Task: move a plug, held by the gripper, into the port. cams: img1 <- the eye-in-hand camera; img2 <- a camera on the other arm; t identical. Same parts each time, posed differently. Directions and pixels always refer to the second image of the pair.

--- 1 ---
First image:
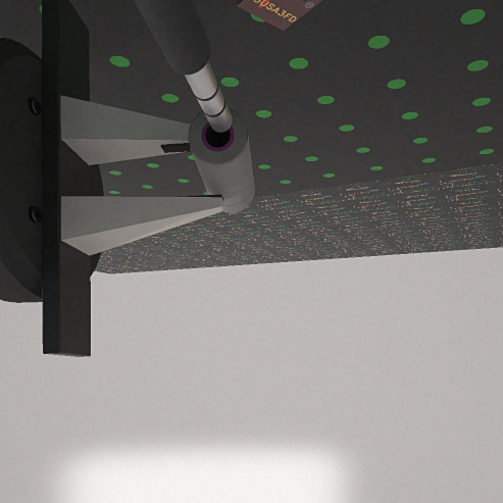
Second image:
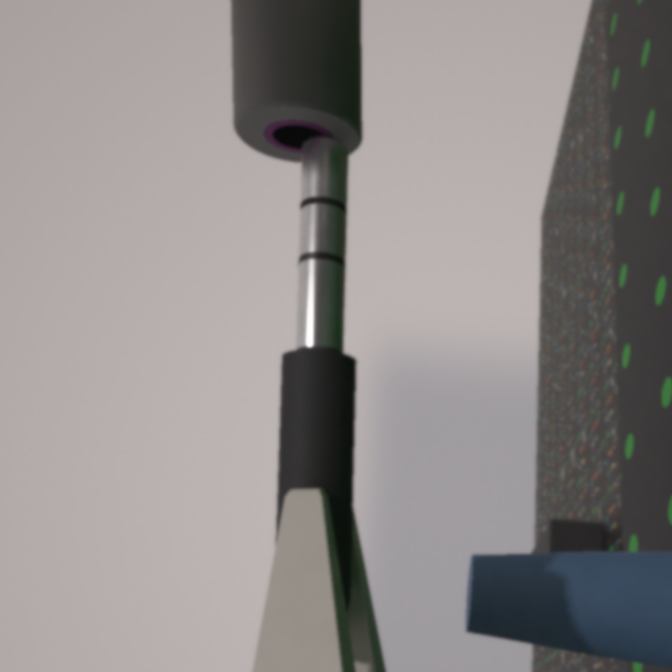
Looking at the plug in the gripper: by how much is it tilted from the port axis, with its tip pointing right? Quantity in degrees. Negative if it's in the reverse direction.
2.4

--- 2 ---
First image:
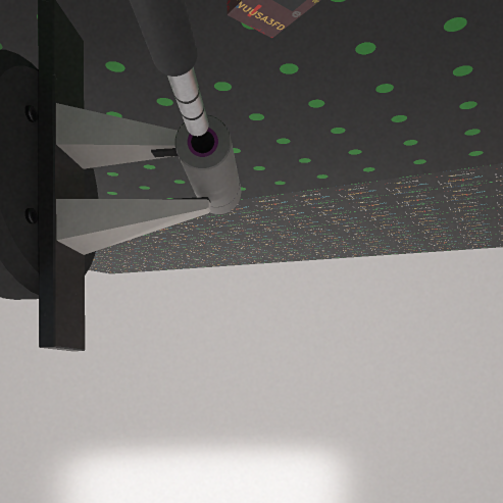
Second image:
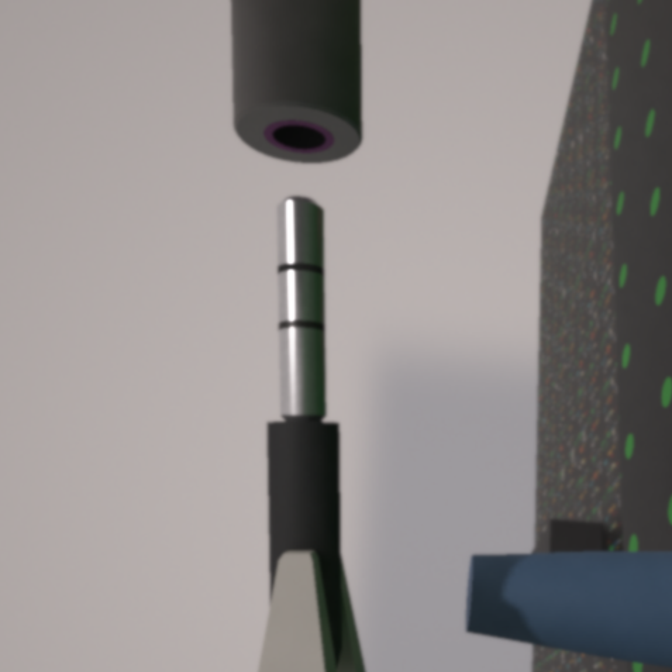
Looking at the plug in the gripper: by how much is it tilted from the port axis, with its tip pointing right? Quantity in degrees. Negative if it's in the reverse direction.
0.0

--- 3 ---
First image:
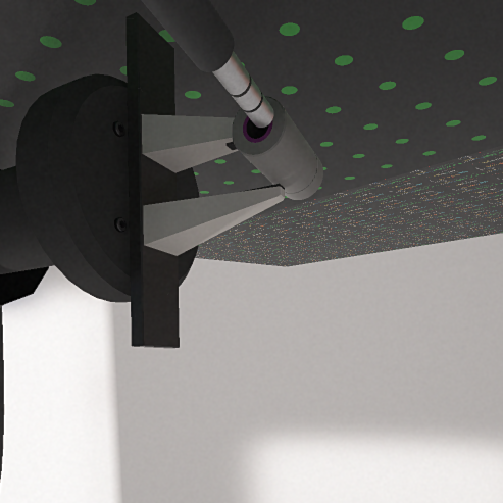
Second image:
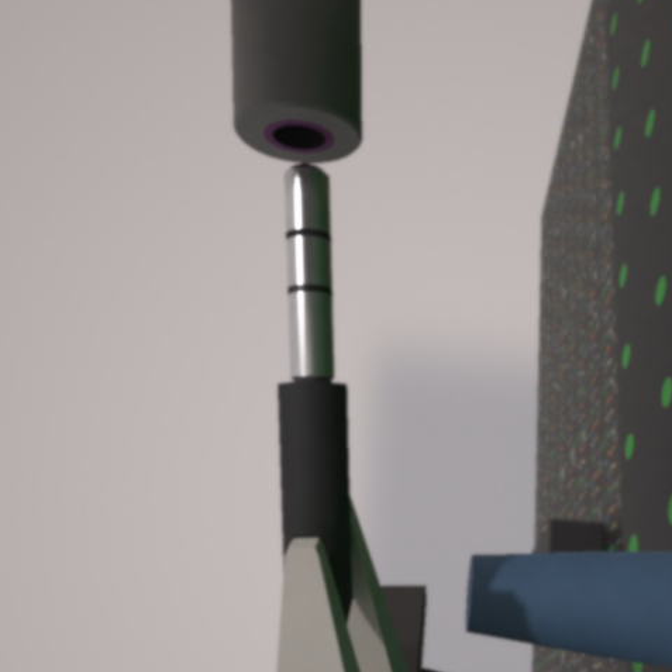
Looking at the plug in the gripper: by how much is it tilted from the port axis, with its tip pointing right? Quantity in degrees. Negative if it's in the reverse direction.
-0.8

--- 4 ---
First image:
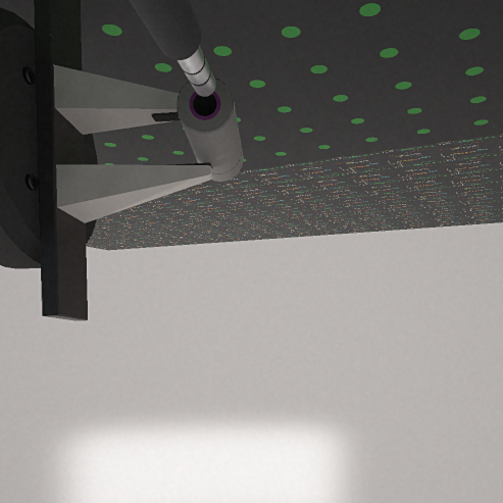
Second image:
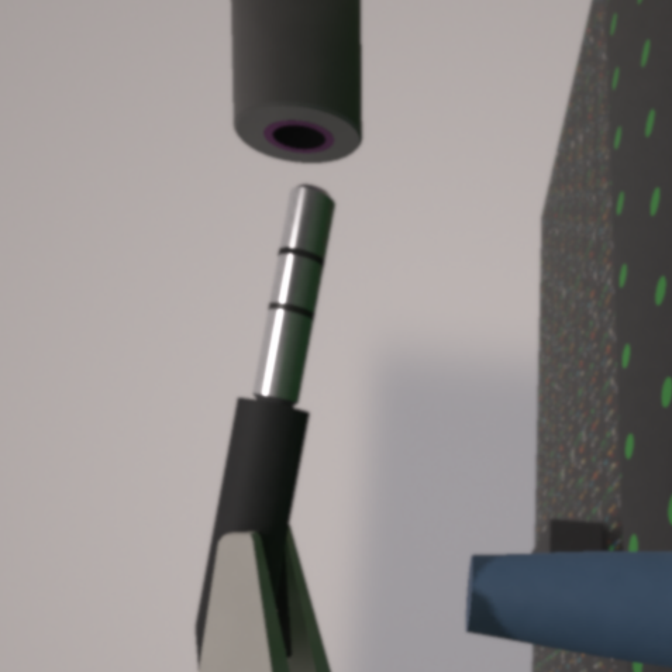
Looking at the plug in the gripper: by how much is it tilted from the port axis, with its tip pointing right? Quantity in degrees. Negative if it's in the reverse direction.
11.2

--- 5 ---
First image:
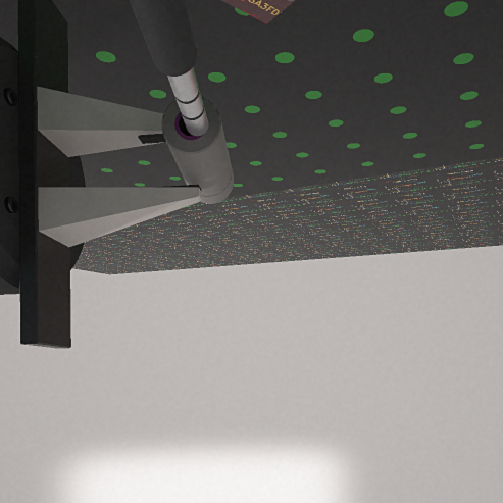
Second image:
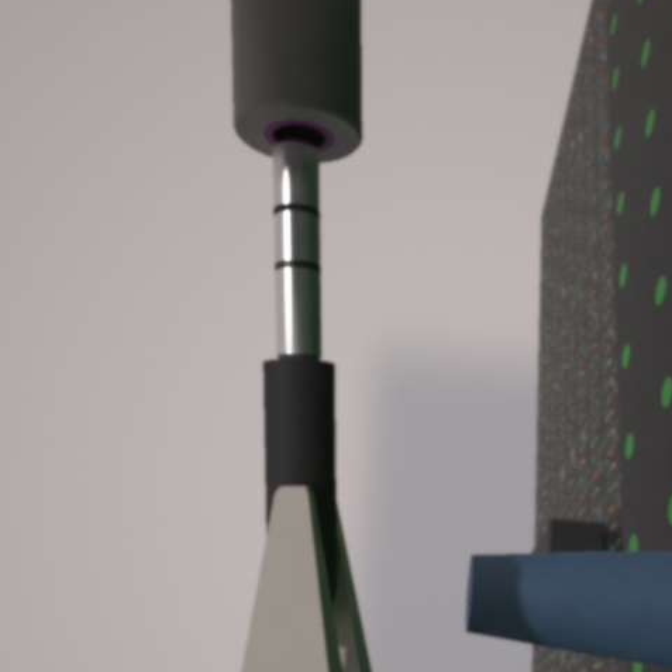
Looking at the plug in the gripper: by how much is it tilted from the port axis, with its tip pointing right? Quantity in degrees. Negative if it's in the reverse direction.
0.0
